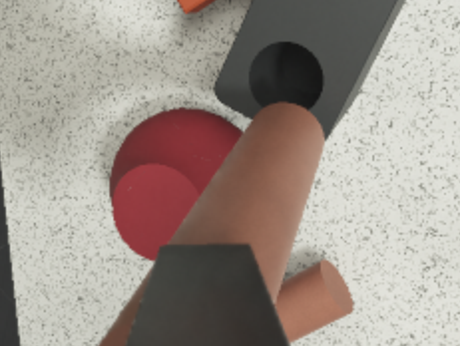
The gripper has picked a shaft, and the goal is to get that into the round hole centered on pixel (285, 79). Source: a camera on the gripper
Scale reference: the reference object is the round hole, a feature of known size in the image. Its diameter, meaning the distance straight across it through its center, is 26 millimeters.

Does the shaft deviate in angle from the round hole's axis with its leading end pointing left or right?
left
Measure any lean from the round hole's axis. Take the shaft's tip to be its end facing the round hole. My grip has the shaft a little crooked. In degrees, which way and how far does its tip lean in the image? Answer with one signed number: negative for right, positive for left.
3°
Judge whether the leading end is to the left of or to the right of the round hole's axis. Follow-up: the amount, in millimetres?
right, 3 mm
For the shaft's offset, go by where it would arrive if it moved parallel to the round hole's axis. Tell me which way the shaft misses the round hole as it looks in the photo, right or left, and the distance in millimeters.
Right, 3 millimeters
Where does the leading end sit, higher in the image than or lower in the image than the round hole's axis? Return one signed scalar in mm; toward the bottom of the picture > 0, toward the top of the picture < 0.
18
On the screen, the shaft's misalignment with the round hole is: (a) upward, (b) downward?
(b) downward
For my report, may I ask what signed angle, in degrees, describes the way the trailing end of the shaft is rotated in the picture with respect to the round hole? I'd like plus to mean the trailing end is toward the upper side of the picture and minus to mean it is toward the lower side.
-7°
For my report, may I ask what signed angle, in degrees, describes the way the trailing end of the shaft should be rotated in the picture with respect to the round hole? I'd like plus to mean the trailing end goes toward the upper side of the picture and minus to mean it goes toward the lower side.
+7°
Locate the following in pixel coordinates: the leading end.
[285, 139]
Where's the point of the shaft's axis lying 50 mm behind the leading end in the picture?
[252, 206]
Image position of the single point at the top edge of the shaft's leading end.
[285, 102]
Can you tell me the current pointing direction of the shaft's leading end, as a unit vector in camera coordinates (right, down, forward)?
[0.28, -0.23, 0.93]
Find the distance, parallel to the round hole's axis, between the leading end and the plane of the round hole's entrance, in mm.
Can't tell exactly when looking along the axis: about 0 to 18 mm. A side view would help.
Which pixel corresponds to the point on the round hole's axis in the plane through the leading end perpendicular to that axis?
[277, 84]
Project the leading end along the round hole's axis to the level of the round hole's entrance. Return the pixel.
[293, 131]
